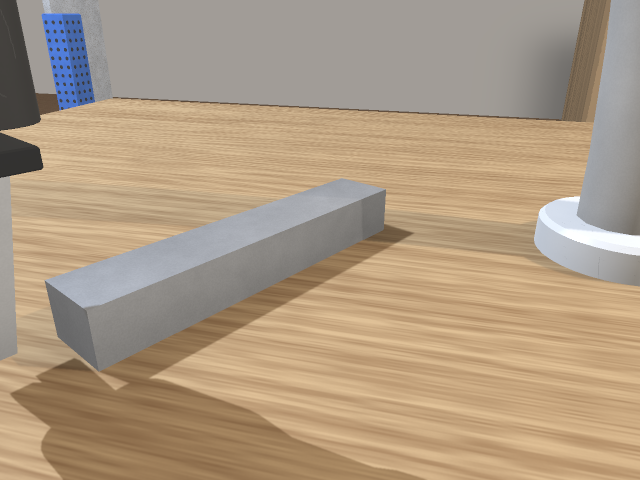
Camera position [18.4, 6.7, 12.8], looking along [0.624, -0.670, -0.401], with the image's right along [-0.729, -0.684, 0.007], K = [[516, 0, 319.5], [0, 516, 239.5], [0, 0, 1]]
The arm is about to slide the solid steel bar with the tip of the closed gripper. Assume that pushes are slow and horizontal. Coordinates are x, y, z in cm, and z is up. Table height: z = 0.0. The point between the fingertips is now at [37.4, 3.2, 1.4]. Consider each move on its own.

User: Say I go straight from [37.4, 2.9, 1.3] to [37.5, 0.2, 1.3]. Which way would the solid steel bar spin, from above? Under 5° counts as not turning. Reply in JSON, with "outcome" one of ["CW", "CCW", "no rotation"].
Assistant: {"outcome": "no rotation"}

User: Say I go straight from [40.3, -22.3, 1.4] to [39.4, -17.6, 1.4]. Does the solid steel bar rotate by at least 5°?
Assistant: No.

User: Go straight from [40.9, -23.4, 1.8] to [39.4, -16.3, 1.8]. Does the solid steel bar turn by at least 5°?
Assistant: No.

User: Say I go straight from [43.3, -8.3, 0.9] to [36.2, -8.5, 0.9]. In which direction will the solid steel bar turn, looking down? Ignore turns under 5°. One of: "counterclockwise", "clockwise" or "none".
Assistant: counterclockwise

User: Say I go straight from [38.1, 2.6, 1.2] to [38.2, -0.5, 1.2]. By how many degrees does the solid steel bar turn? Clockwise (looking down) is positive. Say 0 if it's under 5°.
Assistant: 0
